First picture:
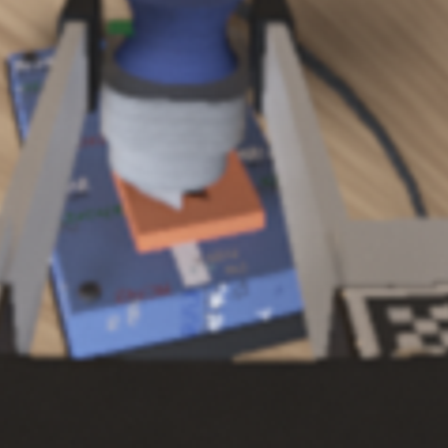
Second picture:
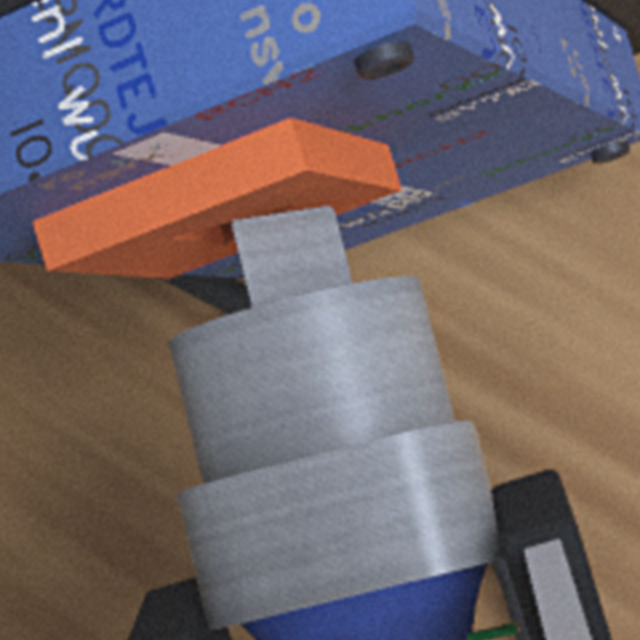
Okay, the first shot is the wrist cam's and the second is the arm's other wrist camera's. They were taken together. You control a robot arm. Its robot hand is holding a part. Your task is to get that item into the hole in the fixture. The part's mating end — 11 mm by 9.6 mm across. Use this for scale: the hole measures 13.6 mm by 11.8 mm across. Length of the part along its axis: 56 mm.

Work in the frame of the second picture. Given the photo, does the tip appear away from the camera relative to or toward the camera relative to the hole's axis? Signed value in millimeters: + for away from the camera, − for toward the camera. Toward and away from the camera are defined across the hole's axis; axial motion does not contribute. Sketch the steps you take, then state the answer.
The second picture: tip at [271, 221], hole at [231, 229]
The first picture: tip at [166, 191], hole at [185, 183]
Let g be the gap along the axis, d the offset away from the second picture's camera, and s the offset to the right in the second picture
s ≈ 4.1 mm
In the second picture it looks 0.4 mm out along the axis: 0.98 g + 0.18 d = 0.4
In the first picture it looks -1.9 mm out along the axis: 0.72 g + 0.69 d + 0.06 s = -1.9
Solving: g = 1.2 mm, d = -4.4 mm
Answer: -4.4
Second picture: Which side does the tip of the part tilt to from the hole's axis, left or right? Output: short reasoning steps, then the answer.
Tip at [271, 221]
30 mm back along its center line: [343, 513]
If it were straight, that would be at [358, 509]
The difference has a component of 15.9 px left
At about 10.07 px/mm, that's 15.9 / 10.07 = 1.6 mm
Its rear end leans asin(1.6 / 30) = 3° that way, so its tip points right
Answer: Right
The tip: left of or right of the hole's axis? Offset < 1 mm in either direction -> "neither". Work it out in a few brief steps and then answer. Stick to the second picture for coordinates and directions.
Tip at [271, 221], hole at [231, 229]
Gap along the axis ≈ 1.2 mm
Pushed straight in, it lands at [267, 209]
Its miss has a component of 40.3 px right
Scale that way ≈ 9.91 px/mm
Offset = 40.3 / 9.91 = 4.1 mm
Answer: Right
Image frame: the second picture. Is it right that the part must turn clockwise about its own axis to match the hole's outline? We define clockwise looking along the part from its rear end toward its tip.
No
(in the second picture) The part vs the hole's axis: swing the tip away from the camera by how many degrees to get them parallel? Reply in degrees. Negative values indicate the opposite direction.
-1
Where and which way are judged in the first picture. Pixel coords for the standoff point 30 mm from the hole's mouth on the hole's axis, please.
[188, 80]
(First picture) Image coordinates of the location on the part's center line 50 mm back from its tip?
[180, 8]
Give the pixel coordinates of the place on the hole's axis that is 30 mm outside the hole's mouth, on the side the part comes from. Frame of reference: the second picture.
[316, 510]
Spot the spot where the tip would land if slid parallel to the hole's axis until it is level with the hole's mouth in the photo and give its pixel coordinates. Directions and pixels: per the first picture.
[166, 195]
